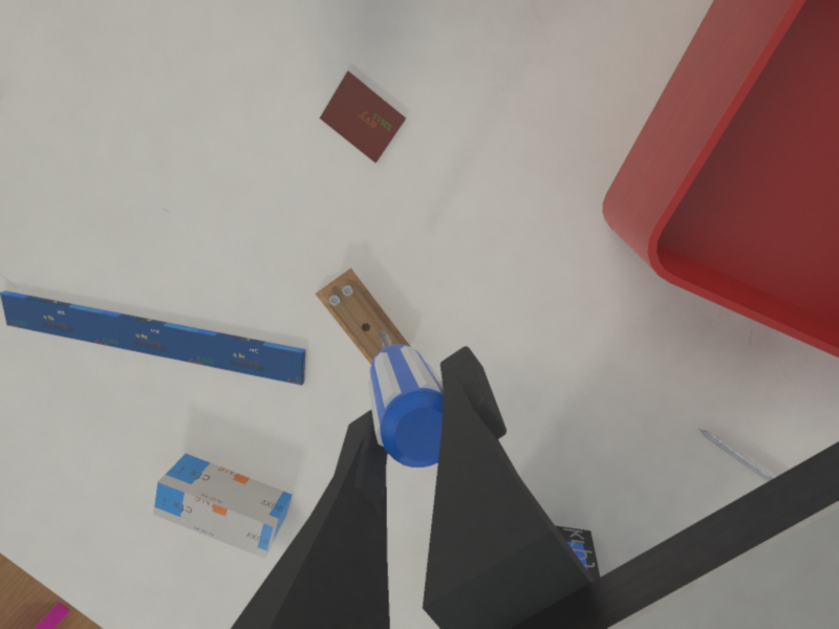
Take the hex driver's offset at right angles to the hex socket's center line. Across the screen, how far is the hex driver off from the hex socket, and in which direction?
8.8 mm to the right
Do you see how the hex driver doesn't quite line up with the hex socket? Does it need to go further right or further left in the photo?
It needs to go further left.
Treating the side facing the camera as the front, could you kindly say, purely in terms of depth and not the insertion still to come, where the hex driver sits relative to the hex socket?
In front of it
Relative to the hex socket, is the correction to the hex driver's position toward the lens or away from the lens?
Away from the lens
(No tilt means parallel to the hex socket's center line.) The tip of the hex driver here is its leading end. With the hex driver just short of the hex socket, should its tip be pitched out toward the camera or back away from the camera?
Out toward the camera
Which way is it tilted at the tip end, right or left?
left
